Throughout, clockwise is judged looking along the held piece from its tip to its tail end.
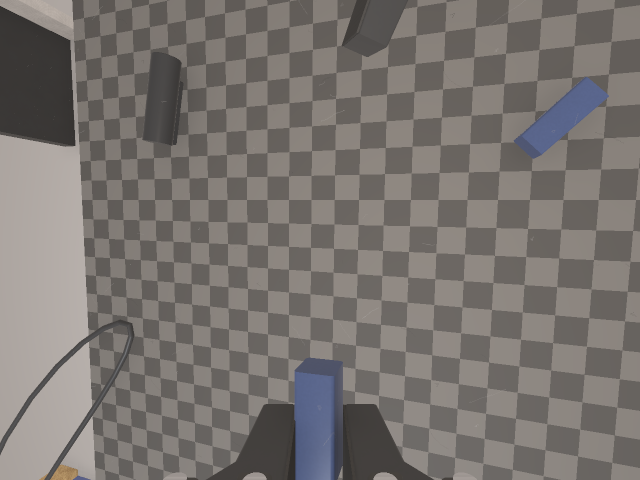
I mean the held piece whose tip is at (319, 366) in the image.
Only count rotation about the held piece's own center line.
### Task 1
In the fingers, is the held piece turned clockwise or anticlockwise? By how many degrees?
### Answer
Clockwise, 16.9 degrees
